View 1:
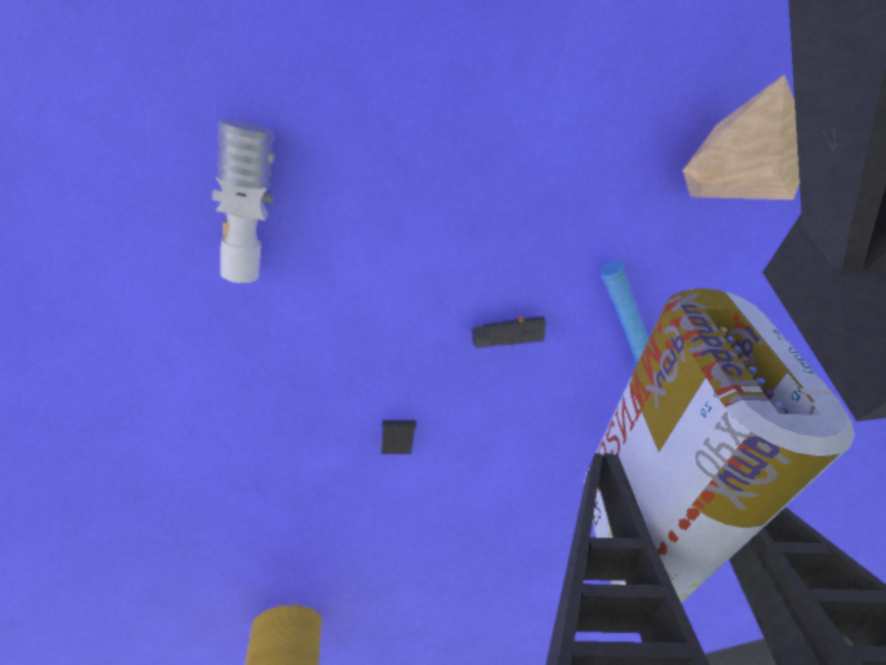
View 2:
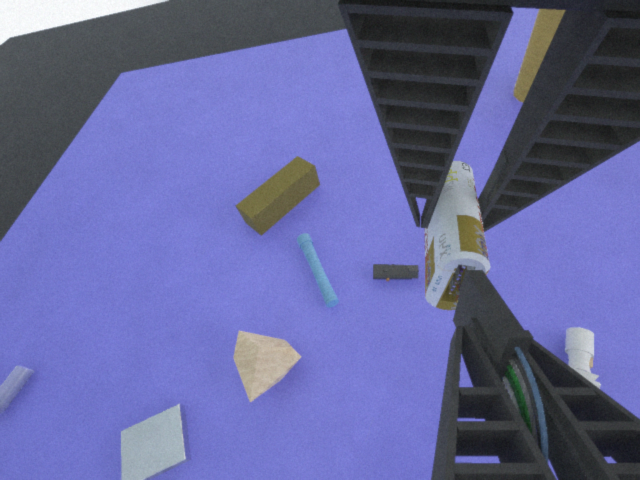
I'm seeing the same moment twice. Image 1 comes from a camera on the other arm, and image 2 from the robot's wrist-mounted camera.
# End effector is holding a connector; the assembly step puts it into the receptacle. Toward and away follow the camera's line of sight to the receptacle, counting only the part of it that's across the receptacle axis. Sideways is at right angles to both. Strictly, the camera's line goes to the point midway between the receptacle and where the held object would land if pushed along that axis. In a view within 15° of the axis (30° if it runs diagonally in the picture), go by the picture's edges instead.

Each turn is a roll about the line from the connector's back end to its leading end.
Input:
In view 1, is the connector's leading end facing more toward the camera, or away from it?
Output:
Away
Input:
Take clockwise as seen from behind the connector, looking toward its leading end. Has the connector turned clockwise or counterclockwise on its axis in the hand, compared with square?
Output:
Counterclockwise
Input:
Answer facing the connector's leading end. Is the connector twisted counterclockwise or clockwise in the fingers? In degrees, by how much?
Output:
Clockwise, 3 degrees
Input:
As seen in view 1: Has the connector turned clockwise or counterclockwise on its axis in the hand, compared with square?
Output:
Counterclockwise
